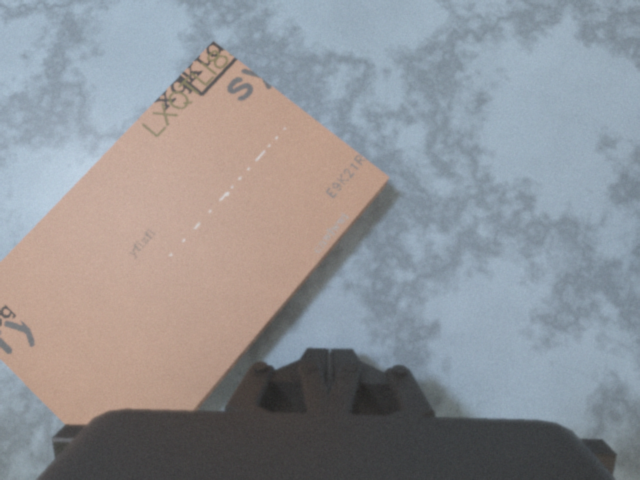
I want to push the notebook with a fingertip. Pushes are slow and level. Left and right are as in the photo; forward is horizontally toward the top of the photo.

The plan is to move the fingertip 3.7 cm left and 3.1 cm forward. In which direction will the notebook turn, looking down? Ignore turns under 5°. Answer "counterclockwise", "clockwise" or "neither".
neither

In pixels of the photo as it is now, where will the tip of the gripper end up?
(228, 290)
